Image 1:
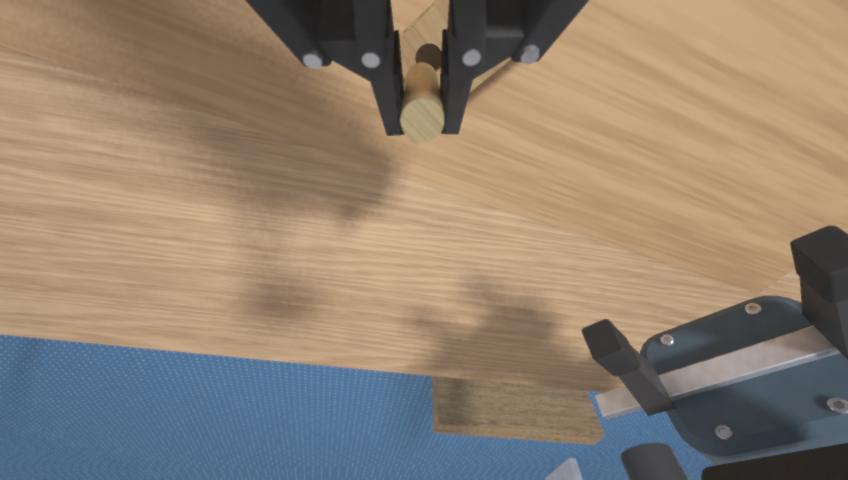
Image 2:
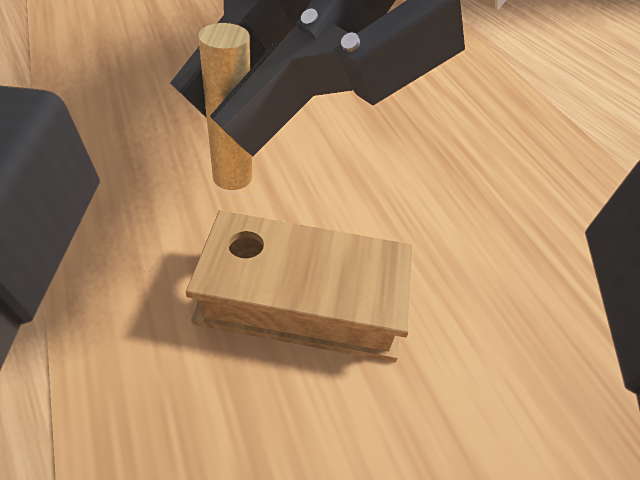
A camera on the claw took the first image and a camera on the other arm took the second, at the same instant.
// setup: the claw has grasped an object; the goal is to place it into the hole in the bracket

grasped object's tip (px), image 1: (421, 79)
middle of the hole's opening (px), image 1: (429, 59)
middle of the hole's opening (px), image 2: (246, 244)
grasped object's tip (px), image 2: (232, 176)
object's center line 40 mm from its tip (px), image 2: (226, 68)
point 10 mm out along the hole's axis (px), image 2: (245, 227)
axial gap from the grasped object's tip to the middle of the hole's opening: 33.2 mm
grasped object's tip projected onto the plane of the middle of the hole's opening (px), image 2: (236, 240)
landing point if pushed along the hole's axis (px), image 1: (421, 63)

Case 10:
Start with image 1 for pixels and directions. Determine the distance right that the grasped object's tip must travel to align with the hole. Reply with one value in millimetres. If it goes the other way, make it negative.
3.8

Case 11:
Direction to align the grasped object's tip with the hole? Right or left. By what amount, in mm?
right, 3.8 mm

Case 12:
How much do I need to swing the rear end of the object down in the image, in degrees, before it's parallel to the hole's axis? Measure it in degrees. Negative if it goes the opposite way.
0
